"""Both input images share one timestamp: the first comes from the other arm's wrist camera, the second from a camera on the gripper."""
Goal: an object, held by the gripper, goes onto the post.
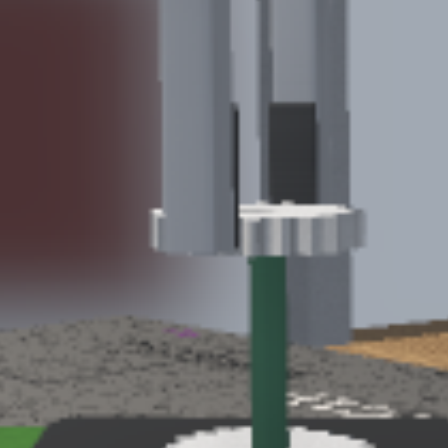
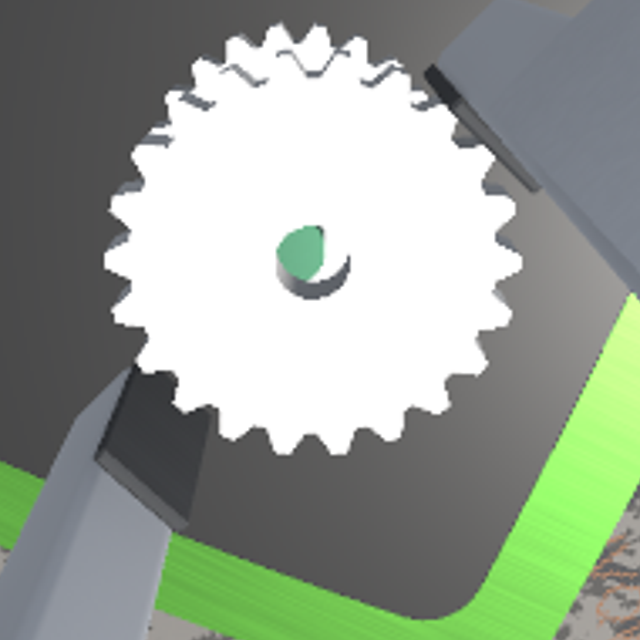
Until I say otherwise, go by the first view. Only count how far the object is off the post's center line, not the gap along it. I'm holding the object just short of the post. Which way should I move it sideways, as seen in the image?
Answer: Right.
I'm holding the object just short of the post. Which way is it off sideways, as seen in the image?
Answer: Left.
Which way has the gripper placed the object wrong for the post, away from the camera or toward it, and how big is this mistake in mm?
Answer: Toward the camera, 2 mm.
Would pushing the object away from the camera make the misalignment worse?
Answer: No
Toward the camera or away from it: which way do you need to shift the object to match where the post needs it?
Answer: Away
